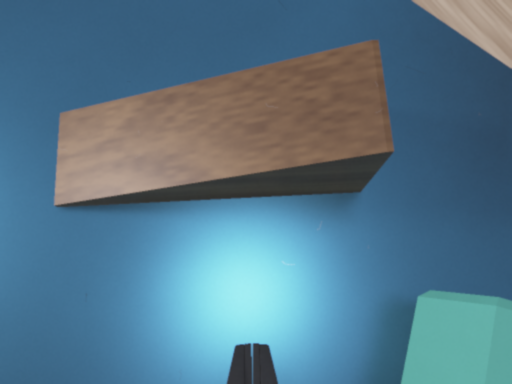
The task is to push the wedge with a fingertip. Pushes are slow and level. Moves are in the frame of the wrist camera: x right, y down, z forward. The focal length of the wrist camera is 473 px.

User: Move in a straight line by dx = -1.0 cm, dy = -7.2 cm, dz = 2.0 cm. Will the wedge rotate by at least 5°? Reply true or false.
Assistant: true

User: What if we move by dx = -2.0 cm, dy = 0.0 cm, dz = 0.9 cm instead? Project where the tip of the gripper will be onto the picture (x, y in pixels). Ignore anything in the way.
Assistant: (188, 342)

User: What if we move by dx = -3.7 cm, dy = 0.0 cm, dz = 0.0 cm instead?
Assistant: (127, 351)

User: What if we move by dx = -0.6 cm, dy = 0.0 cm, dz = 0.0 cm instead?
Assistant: (231, 351)
